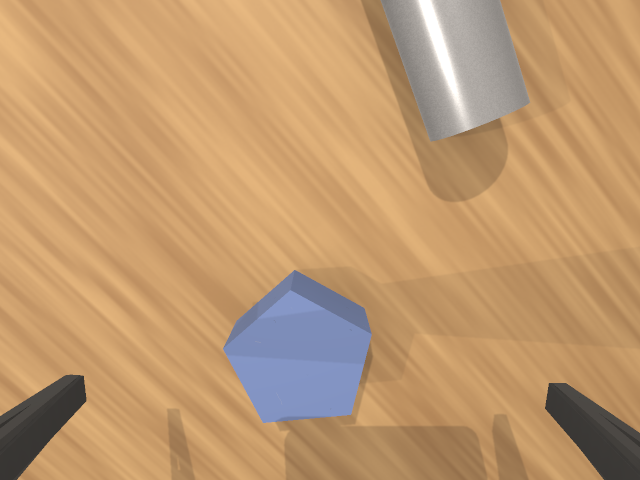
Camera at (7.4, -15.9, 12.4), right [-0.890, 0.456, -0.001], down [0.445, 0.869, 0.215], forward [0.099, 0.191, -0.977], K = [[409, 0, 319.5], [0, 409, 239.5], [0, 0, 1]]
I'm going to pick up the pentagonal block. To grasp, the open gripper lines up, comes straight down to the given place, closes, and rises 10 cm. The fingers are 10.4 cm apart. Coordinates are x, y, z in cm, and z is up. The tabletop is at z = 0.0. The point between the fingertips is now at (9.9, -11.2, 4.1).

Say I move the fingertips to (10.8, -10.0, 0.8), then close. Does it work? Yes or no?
Yes

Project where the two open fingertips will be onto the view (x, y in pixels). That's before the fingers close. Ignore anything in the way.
(144, 369) and (477, 374)

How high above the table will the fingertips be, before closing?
0.8 cm

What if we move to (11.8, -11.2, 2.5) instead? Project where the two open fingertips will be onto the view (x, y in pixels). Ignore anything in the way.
(62, 381) and (448, 388)

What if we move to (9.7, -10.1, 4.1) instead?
(118, 420) and (570, 427)
